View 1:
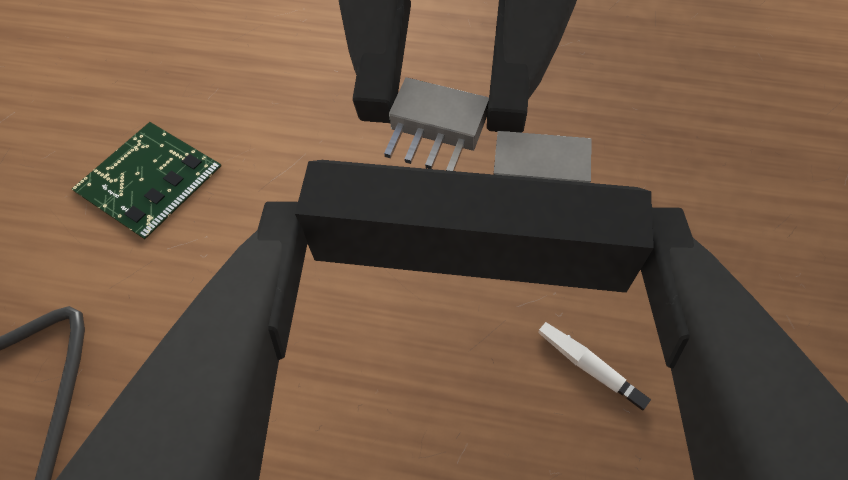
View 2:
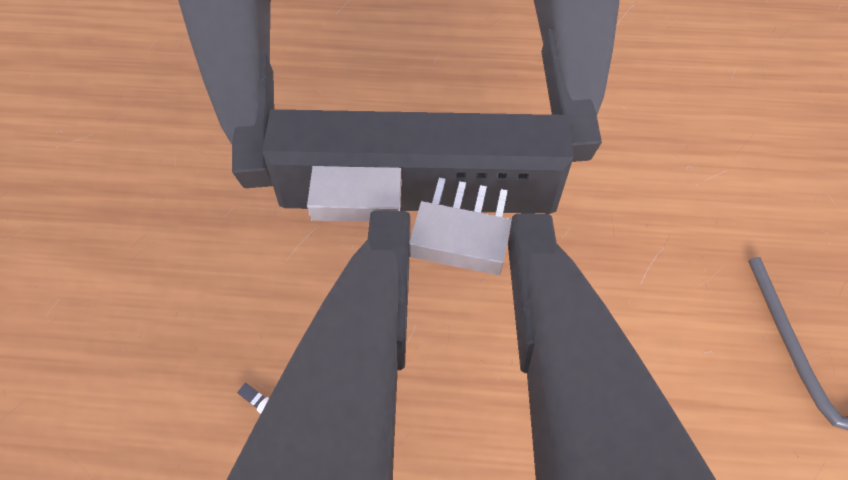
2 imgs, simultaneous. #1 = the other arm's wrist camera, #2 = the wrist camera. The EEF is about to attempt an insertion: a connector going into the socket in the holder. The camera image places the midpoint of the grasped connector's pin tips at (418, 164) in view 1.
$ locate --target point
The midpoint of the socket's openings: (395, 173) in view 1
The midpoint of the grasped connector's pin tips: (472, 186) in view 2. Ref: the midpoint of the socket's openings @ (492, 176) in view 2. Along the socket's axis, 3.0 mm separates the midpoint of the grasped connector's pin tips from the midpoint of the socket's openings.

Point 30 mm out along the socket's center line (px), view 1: (413, 73)
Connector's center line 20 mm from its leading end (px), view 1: (445, 99)
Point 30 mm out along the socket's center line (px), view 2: (497, 284)
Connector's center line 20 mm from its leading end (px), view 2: (456, 254)
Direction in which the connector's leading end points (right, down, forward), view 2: [0.23, -0.81, 0.53]
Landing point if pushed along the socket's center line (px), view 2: (472, 176)
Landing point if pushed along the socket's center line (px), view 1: (416, 175)
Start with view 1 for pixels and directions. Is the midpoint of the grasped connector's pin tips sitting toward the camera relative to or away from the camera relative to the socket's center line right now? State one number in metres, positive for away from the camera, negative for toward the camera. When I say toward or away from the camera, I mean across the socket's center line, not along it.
-0.0007
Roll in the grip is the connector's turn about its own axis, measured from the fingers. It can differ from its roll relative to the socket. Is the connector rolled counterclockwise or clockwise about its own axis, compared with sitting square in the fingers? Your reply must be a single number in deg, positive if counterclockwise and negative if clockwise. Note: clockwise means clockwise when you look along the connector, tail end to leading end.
0
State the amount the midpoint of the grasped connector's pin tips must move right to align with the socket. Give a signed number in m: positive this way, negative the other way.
-0.0047
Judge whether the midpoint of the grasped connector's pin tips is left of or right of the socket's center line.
Right
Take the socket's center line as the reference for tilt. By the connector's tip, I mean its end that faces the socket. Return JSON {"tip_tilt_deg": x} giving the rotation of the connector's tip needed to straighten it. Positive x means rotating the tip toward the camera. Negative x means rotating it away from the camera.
{"tip_tilt_deg": 2}
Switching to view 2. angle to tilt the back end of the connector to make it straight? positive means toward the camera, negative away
-2°
